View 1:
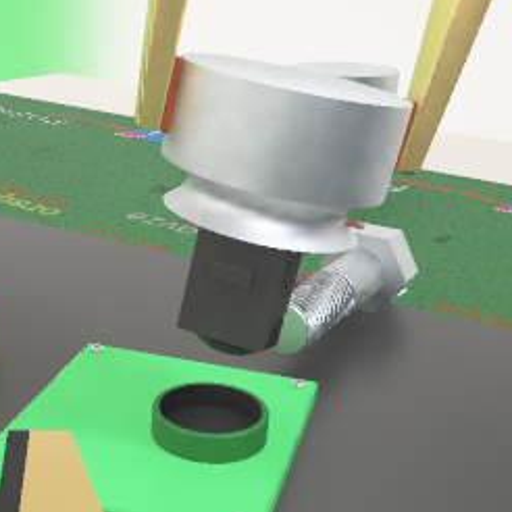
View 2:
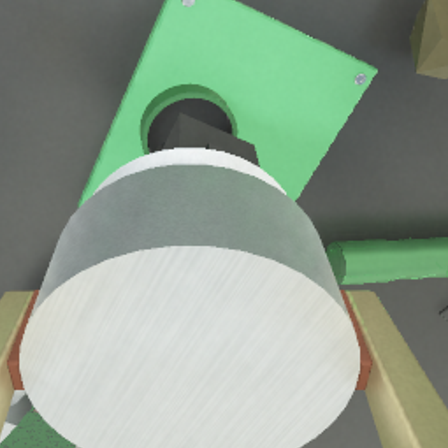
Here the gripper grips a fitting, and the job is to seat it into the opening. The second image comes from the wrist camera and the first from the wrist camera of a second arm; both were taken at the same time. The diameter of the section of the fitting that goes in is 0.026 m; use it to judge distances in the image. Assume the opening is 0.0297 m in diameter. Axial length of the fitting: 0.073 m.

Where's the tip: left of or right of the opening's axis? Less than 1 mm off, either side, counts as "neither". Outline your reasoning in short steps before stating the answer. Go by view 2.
Tip at (189, 167), opening at (190, 138)
Gap along the axis ≈ 20.1 mm
Pushed straight in, it lands at (179, 138)
Its miss has a component of 10.0 px left
Scale that way ≈ 2.94 px/mm
Offset = 10.0 / 2.94 = 3.4 mm
Answer: Left
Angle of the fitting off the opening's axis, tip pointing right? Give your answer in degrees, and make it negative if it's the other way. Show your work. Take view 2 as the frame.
Tip at (189, 167)
50 mm back along its center line: (189, 284)
If it were straight, that would be at (228, 282)
The difference has a component of 37.6 px left
At about 4.68 px/mm, that's 37.6 / 4.68 = 8.0 mm
Its rear end leans asin(8.0 / 50) = 9° that way, so its tip points right
Answer: 9
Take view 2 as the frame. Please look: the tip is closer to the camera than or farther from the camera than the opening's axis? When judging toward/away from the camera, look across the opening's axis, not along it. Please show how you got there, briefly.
View 2: tip at (189, 167), opening at (190, 138)
View 1: tip at (228, 343), opening at (210, 407)
Let g be the gap along the axis, d the offset away from view 2's camera, and s the offset to the right in view 2
s ≈ -3.4 mm
In view 2 it looks 8.1 mm out along the axis: 0.47 g + 0.88 d + 0.02 s = 8.1
In view 1 it looks 17.9 mm out along the axis: 0.88 g + 0.41 d - 0.23 s = 17.9
Solving: g = 20.1 mm, d = -1.5 mm
Answer: Closer
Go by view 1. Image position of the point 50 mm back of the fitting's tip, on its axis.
(272, 167)
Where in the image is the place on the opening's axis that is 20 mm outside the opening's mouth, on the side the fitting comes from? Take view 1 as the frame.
(214, 343)
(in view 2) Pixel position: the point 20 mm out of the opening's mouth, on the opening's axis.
(201, 167)
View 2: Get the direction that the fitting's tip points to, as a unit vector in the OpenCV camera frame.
[0.00, -0.47, 0.88]
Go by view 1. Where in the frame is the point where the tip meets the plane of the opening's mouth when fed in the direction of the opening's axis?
(223, 407)
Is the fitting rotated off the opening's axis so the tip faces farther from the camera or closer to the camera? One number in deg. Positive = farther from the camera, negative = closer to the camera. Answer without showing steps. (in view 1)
-2
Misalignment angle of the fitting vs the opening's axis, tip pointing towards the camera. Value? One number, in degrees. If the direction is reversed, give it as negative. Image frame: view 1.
2
